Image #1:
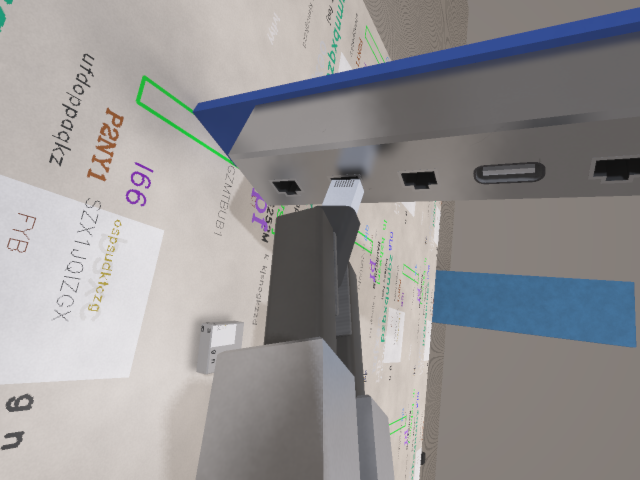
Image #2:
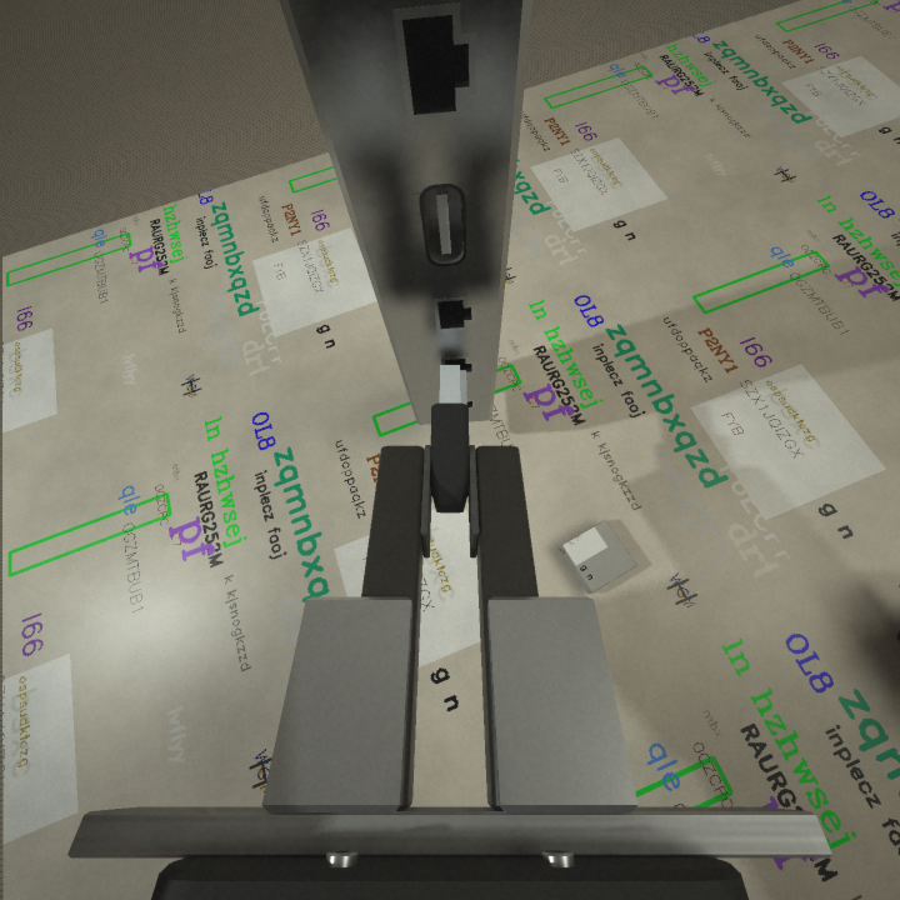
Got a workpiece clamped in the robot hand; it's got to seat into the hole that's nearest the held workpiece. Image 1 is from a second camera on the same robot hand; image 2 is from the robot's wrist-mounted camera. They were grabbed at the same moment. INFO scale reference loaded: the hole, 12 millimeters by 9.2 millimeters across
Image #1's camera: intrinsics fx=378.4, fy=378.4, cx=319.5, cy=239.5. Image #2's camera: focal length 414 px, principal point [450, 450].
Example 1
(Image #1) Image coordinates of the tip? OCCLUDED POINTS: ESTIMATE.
[348, 185]
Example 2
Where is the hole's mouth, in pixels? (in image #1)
[346, 182]
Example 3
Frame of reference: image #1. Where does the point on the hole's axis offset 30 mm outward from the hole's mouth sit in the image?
[325, 245]
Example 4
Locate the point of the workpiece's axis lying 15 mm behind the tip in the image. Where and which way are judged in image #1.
[337, 215]
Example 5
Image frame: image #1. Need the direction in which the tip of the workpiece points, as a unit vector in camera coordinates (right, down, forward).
[0.30, -0.81, 0.51]
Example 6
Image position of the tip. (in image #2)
[450, 373]
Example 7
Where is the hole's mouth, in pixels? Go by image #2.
[455, 368]
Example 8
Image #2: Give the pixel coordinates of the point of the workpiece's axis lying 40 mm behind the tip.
[450, 487]
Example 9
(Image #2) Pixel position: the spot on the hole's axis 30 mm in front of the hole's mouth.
[460, 449]
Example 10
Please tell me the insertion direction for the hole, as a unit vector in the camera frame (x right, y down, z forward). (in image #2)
[-0.04, -0.94, 0.34]
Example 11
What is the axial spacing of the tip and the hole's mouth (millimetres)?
3 mm
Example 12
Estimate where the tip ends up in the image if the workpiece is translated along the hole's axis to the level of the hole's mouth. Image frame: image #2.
[449, 365]
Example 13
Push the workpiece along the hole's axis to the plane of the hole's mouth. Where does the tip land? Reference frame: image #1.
[350, 179]
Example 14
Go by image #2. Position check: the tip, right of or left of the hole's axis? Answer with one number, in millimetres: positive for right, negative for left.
-2
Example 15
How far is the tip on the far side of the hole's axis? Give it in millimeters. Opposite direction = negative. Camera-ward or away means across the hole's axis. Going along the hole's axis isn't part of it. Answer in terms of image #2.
-2
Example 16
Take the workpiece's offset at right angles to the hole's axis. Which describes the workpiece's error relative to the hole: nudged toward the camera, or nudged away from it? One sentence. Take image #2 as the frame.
It's nudged toward the camera.
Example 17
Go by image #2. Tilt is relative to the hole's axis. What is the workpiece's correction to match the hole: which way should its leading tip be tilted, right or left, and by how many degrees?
Left, 2 degrees
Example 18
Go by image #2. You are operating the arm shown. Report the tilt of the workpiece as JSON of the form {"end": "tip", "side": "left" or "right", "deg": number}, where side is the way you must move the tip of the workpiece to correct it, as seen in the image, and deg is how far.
{"end": "tip", "side": "left", "deg": 2}
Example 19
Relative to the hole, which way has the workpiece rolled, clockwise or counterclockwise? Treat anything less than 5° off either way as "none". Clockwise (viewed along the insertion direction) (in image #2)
none
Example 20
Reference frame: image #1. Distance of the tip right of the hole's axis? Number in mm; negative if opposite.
1
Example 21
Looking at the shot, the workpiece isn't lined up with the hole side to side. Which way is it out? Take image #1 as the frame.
Right
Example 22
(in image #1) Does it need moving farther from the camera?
Yes.
